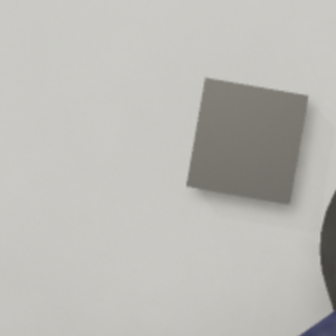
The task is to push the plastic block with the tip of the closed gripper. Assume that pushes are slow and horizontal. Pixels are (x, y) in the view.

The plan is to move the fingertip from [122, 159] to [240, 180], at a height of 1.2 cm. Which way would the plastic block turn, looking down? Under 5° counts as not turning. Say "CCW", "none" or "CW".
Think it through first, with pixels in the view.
In the view, it goes mostly right.
The center of mass is at [247, 139].
The push's line passes below the center of mass.
Pushing right, below the center of mass, turns it counterclockwise.
Answer: CCW
